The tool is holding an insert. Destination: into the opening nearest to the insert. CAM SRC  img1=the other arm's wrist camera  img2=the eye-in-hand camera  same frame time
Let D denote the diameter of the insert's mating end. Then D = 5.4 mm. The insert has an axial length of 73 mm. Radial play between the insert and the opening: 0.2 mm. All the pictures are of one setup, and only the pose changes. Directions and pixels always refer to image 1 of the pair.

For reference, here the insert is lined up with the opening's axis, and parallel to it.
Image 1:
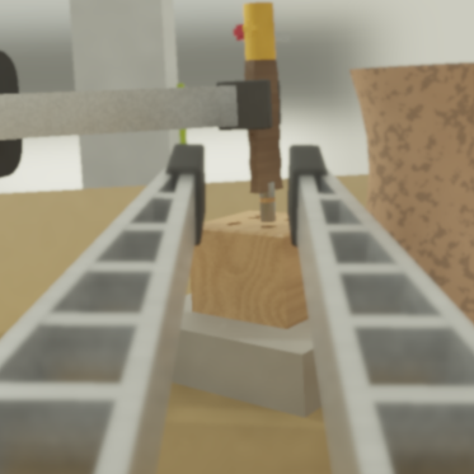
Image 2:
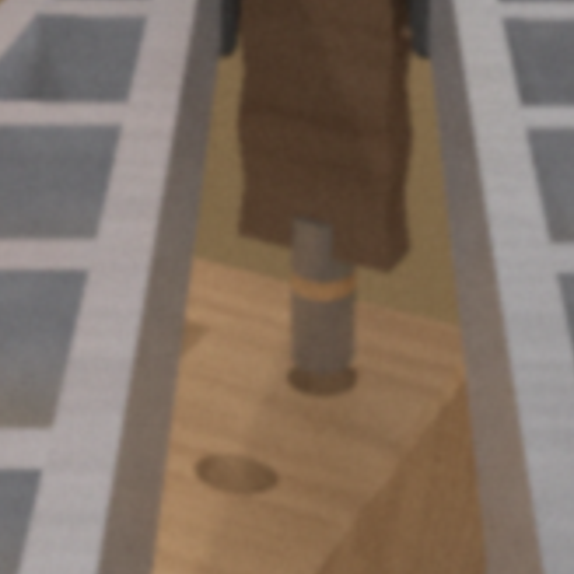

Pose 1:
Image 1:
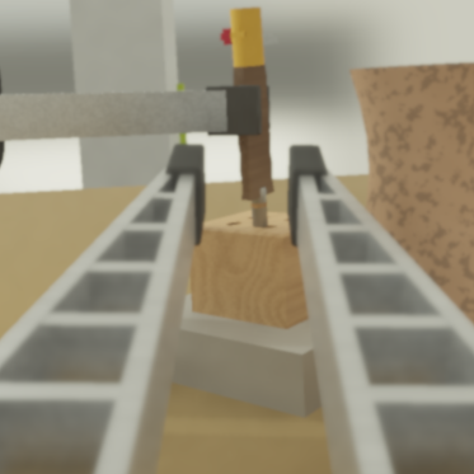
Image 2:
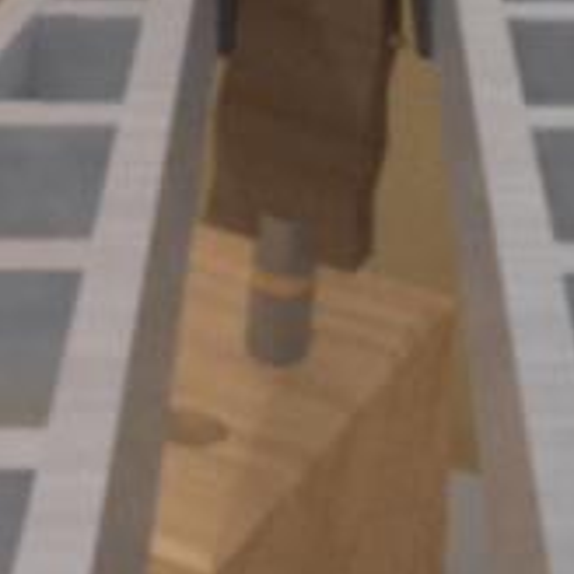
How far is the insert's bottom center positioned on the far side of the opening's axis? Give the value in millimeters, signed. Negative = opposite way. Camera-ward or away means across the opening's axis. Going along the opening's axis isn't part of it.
0.8
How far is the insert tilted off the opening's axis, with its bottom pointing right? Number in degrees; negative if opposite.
1
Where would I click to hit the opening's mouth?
(268, 226)
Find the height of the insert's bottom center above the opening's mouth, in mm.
0.4

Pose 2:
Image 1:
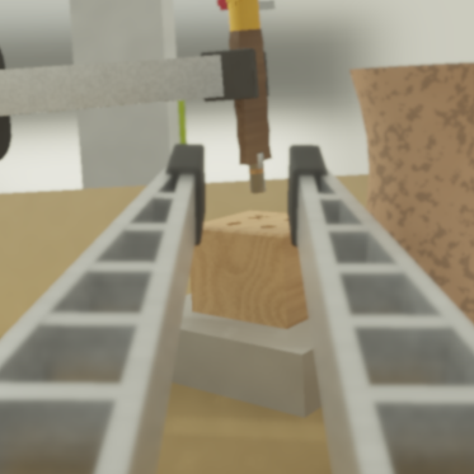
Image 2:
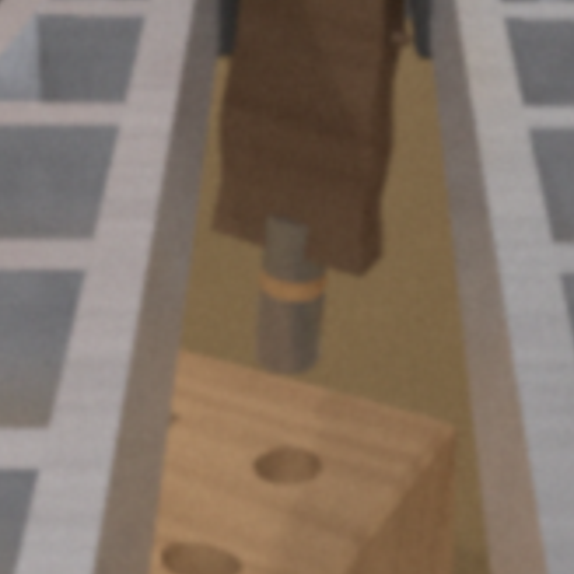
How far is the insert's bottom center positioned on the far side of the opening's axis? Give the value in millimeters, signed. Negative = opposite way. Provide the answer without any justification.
0.6
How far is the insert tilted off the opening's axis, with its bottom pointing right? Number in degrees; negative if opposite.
2
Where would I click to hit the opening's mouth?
(268, 226)
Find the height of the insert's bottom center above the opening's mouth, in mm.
11.9

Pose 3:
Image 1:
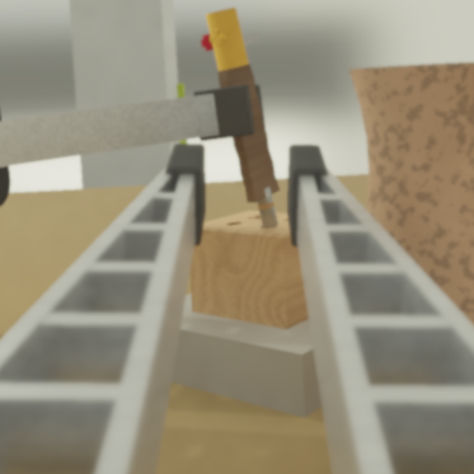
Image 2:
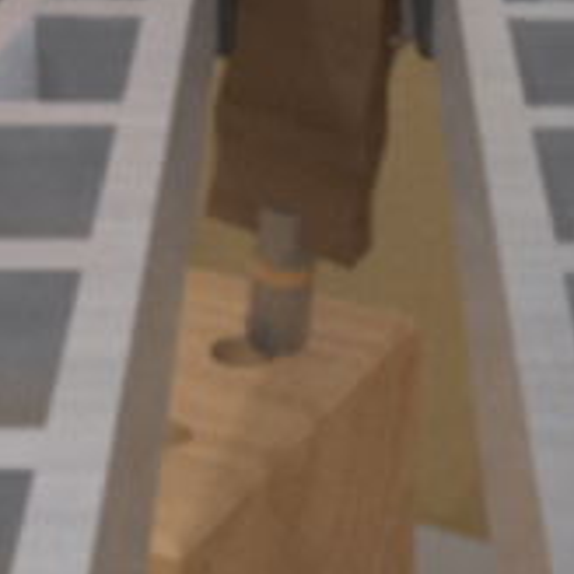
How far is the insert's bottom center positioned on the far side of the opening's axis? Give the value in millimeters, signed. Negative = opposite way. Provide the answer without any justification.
-2.7
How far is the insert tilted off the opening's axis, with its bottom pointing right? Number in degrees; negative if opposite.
10
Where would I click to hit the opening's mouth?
(268, 226)
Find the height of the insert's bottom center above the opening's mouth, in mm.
0.6
